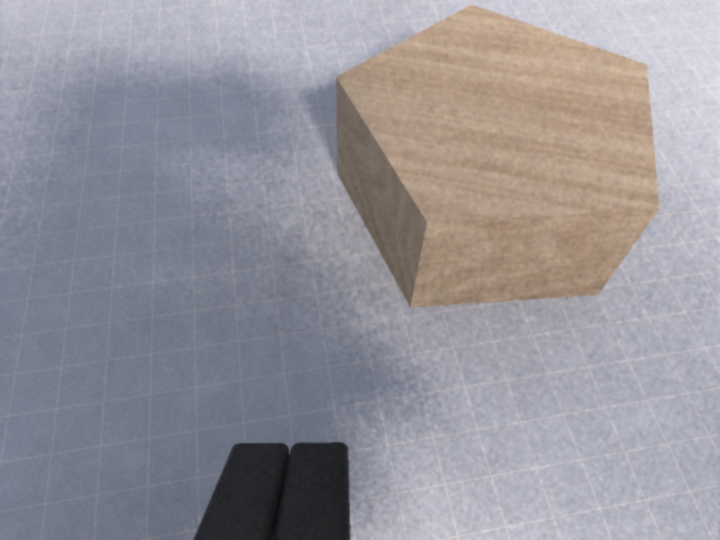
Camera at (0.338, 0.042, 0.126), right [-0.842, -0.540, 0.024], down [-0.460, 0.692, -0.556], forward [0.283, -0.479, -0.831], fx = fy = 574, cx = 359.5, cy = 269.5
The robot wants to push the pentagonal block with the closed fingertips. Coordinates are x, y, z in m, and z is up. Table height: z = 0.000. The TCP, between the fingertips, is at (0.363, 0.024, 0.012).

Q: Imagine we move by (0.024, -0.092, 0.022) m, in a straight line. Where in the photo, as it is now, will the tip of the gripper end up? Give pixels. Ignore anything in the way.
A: (425, 79)

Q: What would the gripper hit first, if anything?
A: The pentagonal block
